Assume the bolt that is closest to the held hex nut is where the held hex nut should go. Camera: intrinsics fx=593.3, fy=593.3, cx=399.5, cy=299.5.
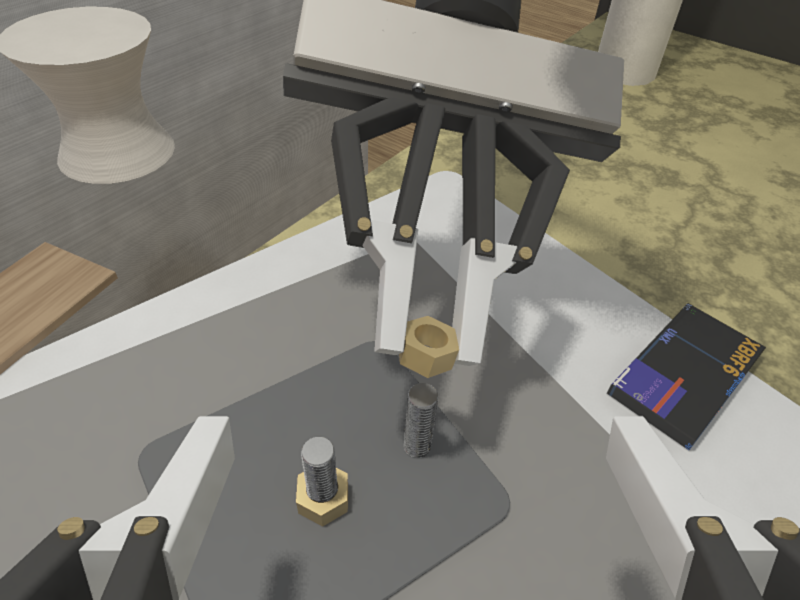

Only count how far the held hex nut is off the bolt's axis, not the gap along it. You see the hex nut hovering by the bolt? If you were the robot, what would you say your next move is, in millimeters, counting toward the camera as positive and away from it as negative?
+4 mm

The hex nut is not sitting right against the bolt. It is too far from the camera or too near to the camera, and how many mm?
Too far from the camera, by 4 mm.

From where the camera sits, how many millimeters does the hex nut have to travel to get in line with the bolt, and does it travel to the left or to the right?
1 mm, to the right

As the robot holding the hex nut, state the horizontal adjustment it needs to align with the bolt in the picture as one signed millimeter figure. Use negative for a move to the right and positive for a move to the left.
-1 mm

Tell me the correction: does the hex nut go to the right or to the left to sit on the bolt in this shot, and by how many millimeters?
To the right, 1 millimeter

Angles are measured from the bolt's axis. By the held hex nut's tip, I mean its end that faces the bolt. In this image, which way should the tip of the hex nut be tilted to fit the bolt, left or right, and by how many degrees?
Right, 9 degrees

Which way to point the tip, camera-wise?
Away from the camera.

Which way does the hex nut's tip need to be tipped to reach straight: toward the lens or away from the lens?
Away from the lens, by 9°.
